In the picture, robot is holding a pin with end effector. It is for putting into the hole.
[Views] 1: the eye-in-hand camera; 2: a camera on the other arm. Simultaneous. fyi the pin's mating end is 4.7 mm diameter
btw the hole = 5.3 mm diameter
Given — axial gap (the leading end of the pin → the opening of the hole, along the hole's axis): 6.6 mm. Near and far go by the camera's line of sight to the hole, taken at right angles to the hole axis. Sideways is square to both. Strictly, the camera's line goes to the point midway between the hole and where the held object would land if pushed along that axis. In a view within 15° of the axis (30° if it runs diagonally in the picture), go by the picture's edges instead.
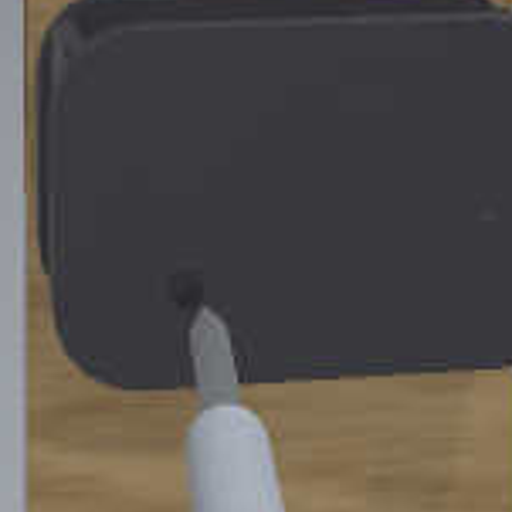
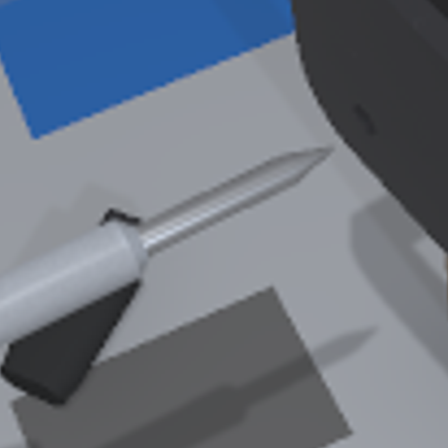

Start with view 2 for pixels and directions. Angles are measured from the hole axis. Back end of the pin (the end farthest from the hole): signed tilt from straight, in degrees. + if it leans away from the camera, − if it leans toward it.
4°

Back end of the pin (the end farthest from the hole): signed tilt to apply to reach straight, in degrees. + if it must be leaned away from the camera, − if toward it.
-4°

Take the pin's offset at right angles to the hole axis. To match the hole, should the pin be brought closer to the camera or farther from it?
Farther

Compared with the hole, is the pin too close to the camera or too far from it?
Too close

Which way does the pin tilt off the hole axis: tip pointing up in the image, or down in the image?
down

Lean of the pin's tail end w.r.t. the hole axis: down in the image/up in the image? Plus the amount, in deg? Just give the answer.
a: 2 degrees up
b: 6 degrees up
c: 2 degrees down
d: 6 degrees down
b
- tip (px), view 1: (204, 308)
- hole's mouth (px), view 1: (185, 289)
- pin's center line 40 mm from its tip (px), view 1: (234, 490)
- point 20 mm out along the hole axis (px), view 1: (216, 361)
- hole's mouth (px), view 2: (365, 120)
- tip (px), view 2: (332, 148)
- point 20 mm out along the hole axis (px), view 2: (249, 192)
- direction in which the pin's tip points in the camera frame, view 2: [0.83, -0.41, 0.37]
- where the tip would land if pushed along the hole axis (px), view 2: (370, 125)
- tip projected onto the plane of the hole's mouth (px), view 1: (195, 286)

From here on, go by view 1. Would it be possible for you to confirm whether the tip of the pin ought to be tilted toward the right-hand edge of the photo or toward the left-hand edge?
It ought to be tilted toward the left-hand edge.

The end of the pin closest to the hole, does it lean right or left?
It leans right.

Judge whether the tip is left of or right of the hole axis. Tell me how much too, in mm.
right, 1.2 mm
